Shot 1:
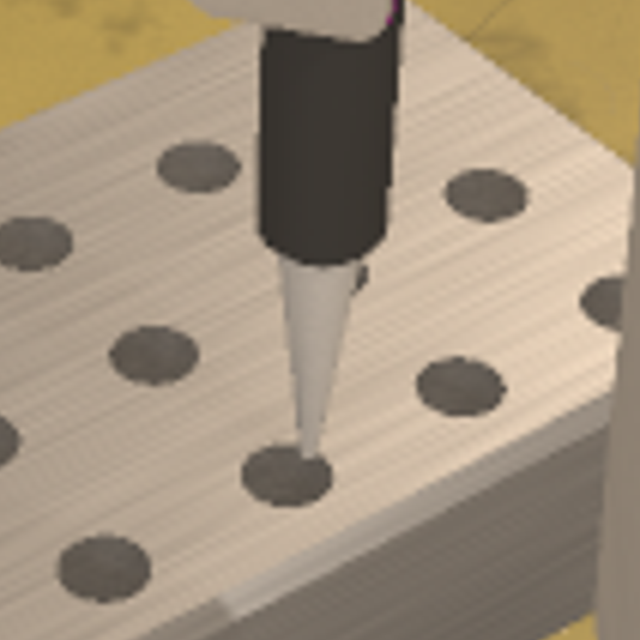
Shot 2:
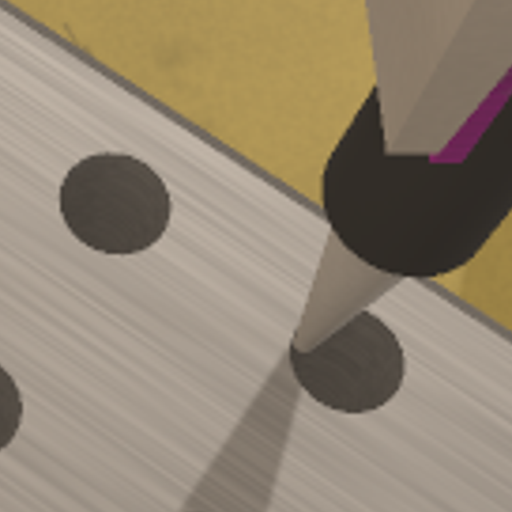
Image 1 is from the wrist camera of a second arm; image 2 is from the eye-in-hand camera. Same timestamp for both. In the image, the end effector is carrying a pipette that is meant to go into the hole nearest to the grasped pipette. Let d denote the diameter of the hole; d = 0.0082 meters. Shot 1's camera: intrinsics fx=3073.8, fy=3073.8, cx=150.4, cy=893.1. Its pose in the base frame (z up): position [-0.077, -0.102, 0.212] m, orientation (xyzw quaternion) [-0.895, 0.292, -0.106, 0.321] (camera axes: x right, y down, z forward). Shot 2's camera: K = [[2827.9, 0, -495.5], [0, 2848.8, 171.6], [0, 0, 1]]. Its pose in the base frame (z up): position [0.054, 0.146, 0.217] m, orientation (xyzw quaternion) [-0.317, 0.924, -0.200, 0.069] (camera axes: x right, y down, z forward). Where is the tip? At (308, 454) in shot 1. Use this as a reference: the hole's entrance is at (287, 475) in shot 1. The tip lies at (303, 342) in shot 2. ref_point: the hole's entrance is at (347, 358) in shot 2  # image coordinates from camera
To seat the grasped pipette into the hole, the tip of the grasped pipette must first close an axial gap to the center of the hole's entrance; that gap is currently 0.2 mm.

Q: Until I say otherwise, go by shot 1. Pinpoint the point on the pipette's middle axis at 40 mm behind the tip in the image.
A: (329, 72)

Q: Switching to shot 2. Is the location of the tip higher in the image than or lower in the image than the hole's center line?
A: higher

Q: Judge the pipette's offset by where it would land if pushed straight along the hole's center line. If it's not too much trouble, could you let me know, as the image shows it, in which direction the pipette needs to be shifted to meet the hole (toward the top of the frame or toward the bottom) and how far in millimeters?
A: Toward the bottom of the frame, 1.2 mm

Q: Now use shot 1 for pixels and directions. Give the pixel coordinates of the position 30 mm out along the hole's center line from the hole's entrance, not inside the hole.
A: (300, 197)

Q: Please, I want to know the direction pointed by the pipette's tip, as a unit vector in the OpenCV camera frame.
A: [0.00, 0.63, 0.77]

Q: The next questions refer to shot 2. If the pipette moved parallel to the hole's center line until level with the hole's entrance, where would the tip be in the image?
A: (303, 343)

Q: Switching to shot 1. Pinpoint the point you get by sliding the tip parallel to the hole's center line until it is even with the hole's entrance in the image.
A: (308, 455)

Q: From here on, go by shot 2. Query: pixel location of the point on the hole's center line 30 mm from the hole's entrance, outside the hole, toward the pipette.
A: (478, 186)

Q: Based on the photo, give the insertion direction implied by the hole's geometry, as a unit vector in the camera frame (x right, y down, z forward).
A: [0.00, 0.41, 0.91]
